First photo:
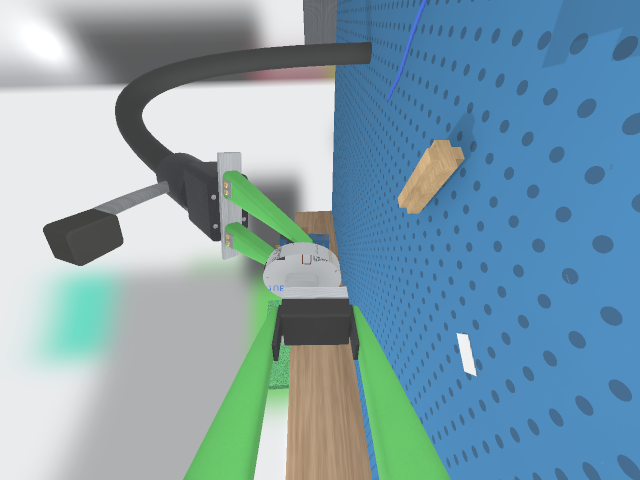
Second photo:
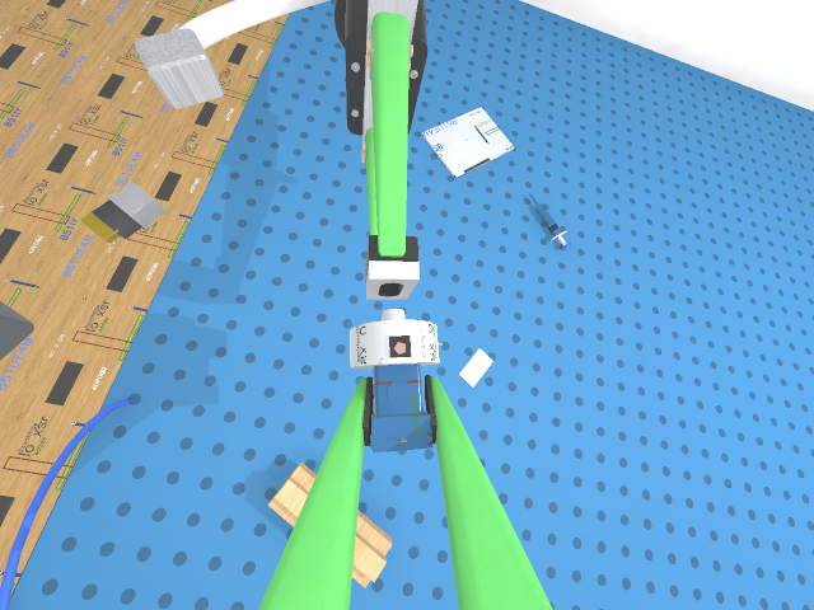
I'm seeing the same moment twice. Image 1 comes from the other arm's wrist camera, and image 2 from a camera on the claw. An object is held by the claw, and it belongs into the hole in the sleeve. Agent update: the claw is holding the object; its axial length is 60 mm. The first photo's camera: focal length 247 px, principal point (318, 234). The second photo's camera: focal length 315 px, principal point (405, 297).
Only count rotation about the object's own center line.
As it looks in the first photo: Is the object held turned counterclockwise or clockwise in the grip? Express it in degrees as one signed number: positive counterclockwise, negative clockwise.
6

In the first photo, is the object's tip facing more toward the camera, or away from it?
toward

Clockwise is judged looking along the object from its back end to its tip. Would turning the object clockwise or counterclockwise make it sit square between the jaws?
counterclockwise
